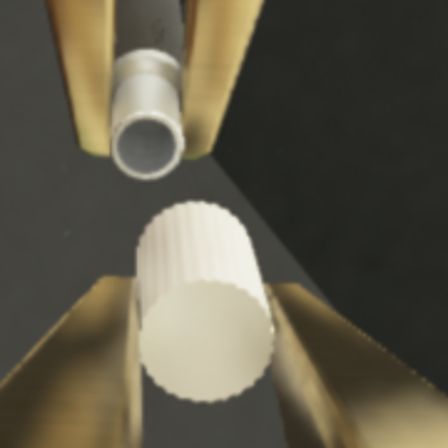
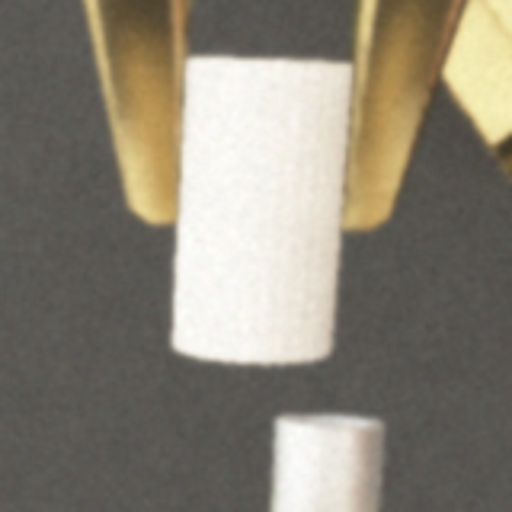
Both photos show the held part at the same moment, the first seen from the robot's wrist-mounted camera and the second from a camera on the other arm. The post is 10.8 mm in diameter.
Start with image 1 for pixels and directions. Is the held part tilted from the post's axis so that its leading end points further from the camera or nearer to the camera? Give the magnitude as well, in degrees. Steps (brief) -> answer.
Leading end at (193, 255)
20 mm back along its center line: (201, 310)
If it were straight, that would be at (200, 325)
The difference has a component of 14.3 px nearer to the camera
At about 6.37 px/mm, that's 14.3 / 6.37 = 2.2 mm
Its tail end leans asin(2.2 / 20) = 6° that way, so its leading end points further from the camera
Answer: Further, 6 degrees
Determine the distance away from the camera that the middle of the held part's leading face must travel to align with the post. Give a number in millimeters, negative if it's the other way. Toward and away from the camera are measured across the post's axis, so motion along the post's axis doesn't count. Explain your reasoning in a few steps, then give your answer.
Image 1: leading end at (193, 255), post at (146, 146)
Image 2: leading end at (251, 347), post at (330, 421)
Let g be the gap along the axis, d the offset away from image 1's camera, and s the offset to the right in image 1
s ≈ 5.9 mm
In image 1 it looks 16.5 mm out along the axis: 0.38 g + 0.93 d - 0.05 s = 16.5
In image 2 it looks 7.7 mm out along the axis: 0.99 g + 0.11 d - 0.02 s = 7.7
Solving: g = 6.2 mm, d = 15.5 mm
Answer: -15.5
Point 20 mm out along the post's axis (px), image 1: (148, 204)
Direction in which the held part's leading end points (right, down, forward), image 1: [0.05, -0.42, 0.90]
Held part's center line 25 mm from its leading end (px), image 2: (266, 108)
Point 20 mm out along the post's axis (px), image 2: (344, 216)
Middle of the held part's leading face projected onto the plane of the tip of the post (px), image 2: (248, 403)
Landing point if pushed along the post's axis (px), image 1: (191, 237)
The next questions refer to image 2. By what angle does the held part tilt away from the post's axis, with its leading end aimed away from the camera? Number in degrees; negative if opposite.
6
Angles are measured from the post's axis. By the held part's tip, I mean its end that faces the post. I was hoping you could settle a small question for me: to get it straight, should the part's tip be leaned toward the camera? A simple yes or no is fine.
Yes
